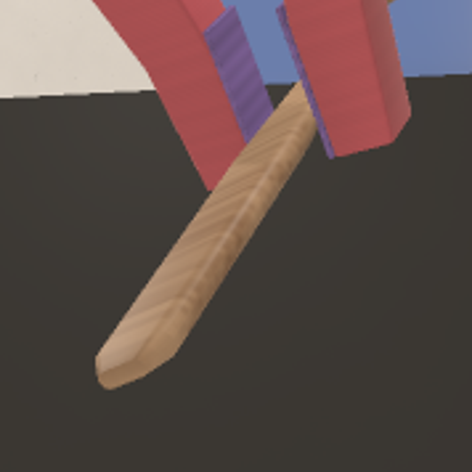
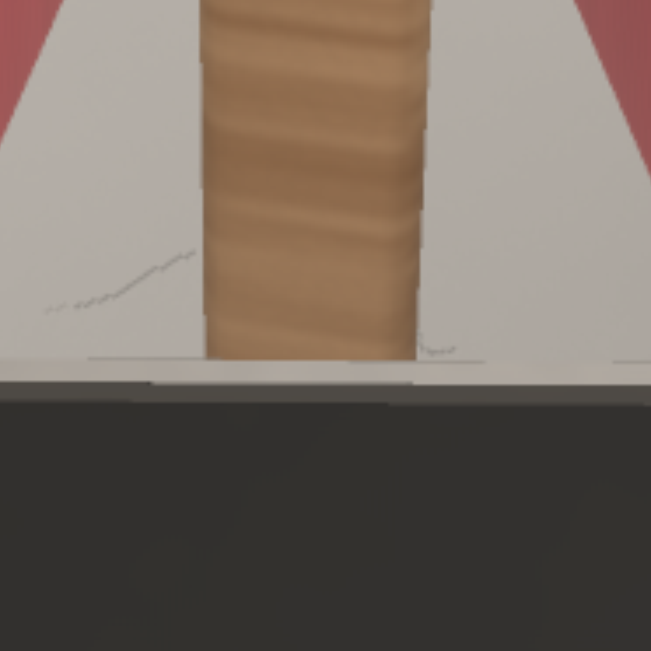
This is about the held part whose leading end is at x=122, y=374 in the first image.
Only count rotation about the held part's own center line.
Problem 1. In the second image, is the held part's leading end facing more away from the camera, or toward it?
away

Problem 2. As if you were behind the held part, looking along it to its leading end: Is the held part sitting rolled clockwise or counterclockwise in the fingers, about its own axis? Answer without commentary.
clockwise
